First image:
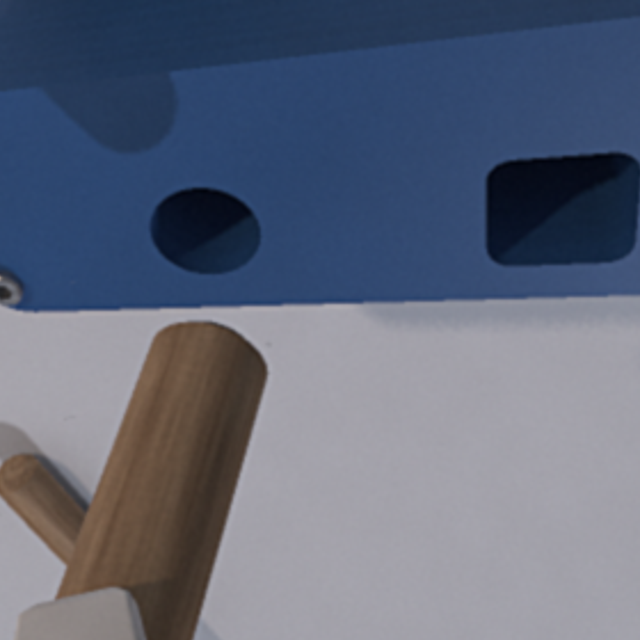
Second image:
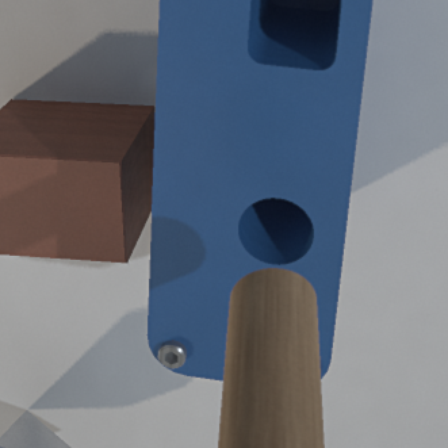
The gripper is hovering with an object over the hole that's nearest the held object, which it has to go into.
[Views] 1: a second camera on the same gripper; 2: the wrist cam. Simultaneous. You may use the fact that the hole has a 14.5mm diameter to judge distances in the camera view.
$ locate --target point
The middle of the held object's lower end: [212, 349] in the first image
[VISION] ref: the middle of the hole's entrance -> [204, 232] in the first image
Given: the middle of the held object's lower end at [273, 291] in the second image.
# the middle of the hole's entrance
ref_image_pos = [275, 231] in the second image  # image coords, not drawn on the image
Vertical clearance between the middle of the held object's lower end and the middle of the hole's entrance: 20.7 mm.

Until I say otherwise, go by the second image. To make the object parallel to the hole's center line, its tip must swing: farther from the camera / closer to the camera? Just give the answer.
Farther
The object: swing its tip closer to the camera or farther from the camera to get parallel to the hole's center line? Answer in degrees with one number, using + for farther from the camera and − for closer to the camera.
+8
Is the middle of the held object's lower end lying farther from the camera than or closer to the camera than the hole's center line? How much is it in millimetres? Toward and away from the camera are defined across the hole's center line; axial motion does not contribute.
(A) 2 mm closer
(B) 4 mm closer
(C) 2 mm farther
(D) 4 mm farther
B
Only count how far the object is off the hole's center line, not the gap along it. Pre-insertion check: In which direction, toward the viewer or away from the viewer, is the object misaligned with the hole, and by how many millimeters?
Toward the viewer, 4 mm
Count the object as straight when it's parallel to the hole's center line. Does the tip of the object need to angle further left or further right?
Further right
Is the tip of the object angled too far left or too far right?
Too far left
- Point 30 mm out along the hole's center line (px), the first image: [167, 398]
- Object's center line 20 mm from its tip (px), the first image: [165, 492]
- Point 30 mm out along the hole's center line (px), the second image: [255, 352]
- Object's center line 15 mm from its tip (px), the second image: [272, 376]
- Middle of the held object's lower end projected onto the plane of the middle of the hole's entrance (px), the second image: [284, 216]
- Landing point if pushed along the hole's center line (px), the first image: [233, 239]
